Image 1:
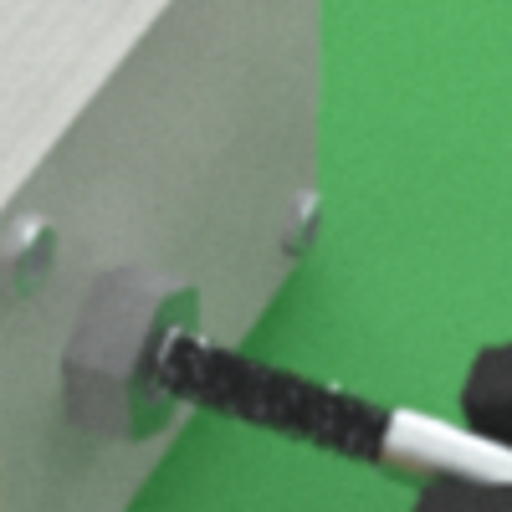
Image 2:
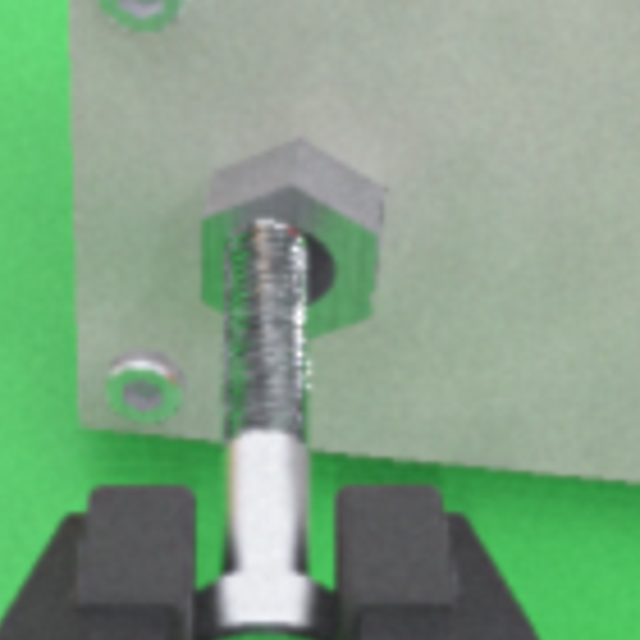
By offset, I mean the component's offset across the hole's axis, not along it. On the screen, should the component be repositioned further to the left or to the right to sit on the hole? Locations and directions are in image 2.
It should be repositioned further to the right.

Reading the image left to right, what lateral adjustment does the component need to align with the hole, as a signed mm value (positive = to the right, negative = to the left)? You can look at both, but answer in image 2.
+1.9 mm

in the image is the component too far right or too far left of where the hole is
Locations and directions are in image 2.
too far left

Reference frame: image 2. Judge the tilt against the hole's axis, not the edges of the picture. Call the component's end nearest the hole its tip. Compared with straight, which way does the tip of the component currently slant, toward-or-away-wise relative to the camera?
Toward the camera

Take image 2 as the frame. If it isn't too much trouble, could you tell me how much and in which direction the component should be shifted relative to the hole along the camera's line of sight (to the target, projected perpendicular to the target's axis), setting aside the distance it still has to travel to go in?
2.1 mm away from the camera

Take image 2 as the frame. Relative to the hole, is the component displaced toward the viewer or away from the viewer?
Toward the viewer

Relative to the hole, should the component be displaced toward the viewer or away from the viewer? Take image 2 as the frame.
Away from the viewer

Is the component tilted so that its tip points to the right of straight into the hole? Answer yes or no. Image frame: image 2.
no

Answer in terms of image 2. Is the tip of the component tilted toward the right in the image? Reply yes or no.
no
